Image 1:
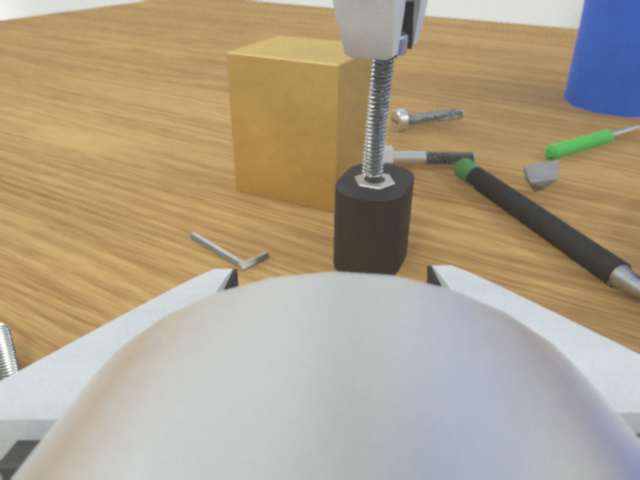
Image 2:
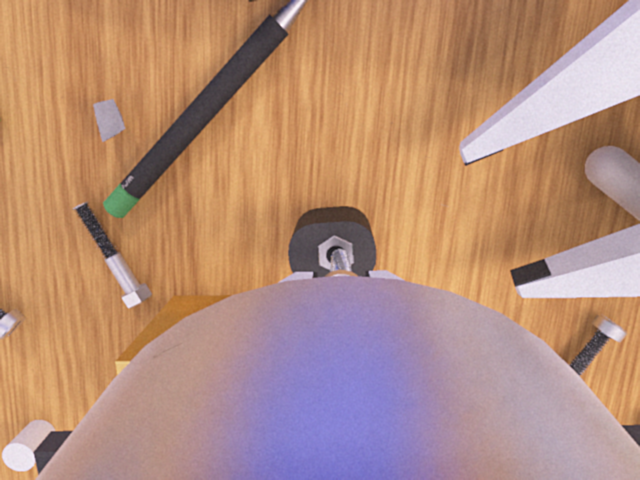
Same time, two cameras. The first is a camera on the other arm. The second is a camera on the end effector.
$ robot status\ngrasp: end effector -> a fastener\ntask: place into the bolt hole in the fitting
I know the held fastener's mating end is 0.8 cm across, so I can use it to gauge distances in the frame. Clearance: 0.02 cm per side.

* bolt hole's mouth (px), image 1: (374, 179)
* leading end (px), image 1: (372, 173)
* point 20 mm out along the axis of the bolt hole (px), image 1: (377, 129)
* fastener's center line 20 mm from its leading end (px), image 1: (377, 123)
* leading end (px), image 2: (340, 258)
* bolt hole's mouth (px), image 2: (335, 255)
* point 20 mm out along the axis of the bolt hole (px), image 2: (335, 269)
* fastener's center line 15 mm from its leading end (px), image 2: (340, 267)
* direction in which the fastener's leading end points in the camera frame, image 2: [0.01, -0.22, 0.98]
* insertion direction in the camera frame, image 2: [0.01, -0.26, 0.97]
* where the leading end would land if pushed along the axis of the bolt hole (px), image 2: (340, 256)
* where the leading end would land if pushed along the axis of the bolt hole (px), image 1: (371, 180)
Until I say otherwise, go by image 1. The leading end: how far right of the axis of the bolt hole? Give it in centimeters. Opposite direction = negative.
-0.11
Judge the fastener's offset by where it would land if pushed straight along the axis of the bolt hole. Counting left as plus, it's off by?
1.1 mm
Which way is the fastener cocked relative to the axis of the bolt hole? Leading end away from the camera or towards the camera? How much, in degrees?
away, 1 degree
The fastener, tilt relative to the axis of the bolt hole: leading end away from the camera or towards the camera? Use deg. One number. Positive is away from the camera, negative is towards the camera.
1
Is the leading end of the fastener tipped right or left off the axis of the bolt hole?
left
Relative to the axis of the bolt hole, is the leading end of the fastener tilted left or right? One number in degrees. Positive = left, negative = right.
2
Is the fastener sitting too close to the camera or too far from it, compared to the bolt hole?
Too close
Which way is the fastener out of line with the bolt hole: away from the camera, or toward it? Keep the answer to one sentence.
It is out of line toward the camera.
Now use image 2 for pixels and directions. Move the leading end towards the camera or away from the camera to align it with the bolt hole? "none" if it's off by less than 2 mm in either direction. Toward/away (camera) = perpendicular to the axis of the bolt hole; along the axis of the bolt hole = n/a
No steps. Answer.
none
